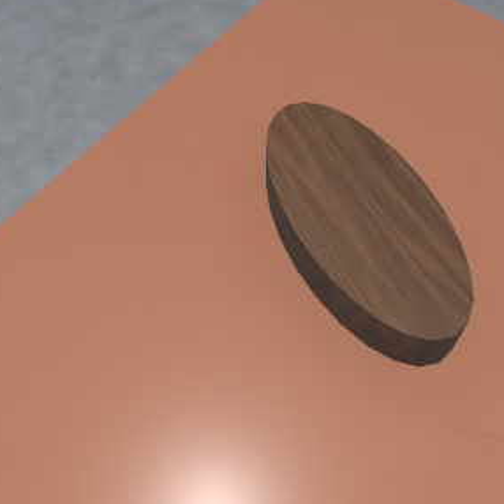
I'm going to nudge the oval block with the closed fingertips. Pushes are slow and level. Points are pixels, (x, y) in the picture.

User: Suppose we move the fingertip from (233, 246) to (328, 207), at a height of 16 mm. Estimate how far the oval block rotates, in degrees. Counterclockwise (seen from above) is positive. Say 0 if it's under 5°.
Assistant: -18
